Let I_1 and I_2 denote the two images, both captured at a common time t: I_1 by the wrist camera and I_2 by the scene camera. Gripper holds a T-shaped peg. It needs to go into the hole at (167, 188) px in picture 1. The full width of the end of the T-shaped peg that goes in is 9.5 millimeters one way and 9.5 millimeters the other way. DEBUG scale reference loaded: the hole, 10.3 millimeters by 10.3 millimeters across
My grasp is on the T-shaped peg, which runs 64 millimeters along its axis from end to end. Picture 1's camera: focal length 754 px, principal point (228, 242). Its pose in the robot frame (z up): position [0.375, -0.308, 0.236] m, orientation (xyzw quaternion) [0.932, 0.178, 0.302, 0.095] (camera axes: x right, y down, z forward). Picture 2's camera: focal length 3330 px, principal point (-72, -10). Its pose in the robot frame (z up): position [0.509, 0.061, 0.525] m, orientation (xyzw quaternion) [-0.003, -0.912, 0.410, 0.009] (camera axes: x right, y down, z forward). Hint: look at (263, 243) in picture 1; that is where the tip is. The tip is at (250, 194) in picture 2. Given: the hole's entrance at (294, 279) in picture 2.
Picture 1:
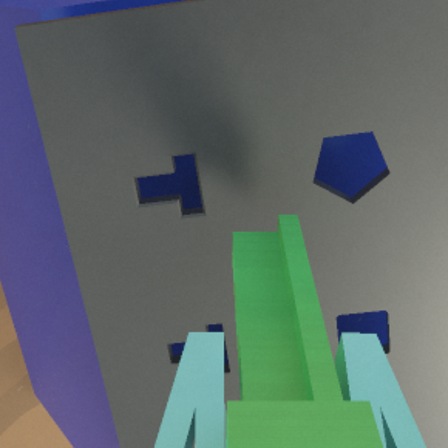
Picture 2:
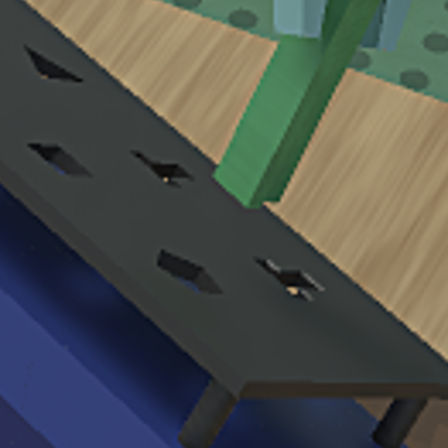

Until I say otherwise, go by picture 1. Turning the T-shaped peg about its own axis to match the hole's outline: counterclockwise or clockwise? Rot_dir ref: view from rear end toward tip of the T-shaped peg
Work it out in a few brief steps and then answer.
Across its tip, its midline runs from (232, 242) to (295, 243)
Matched to the hole, that would run from (232, 247) to (295, 238)
So it's rolled about 9° clockwise
Answer: counterclockwise

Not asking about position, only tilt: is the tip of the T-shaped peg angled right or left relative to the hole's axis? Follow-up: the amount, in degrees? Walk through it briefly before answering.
Tip at (263, 243)
30 mm back along its center line: (280, 361)
If it were straight, that would be at (265, 353)
The difference has a component of 16.6 px right
At about 8.7 px/mm, that's 16.6 / 8.7 = 1.9 mm
Its rear end leans asin(1.9 / 30) = 4° that way, so its tip points left
Answer: left, 4 deg

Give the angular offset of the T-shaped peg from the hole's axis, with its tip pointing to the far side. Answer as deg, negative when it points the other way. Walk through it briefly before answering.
If it were straight, the T-shaped peg would be seen about 25° from end-on
It's seen about 27° from end-on
Its rear end leans 27 - 25 = 2° to the far side, so its tip points to the near side
Answer: -2

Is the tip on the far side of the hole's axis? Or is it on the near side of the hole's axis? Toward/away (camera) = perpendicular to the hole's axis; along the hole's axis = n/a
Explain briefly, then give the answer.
Picture 1: tip at (263, 243), hole at (167, 188)
Picture 2: tip at (250, 194), hole at (294, 279)
Let g be the gap along the axis, d the offset away from picture 1's camera, and s the offset to the right in picture 1
s ≈ 16.2 mm
In picture 1 it looks 3.5 mm out along the axis: 0.37 g + 0.91 d - 0.16 s = 3.5
In picture 2 it looks 7.9 mm out along the axis: 0.95 g + 0.22 d - 0.21 s = 7.9
Solving: g = 11.4 mm, d = 2.1 mm
Answer: far side
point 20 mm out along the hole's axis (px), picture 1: (151, 239)
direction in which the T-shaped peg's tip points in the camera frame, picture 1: [-0.02, -0.45, 0.89]
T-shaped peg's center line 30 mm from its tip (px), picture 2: (332, 32)
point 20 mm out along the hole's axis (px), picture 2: (355, 178)
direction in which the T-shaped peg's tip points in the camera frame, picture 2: [-0.40, 0.87, 0.30]
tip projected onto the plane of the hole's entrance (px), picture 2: (215, 253)
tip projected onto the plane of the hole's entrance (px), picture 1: (263, 213)

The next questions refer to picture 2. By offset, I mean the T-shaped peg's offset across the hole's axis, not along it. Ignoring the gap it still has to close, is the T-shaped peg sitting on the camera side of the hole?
Yes

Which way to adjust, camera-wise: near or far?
Far.
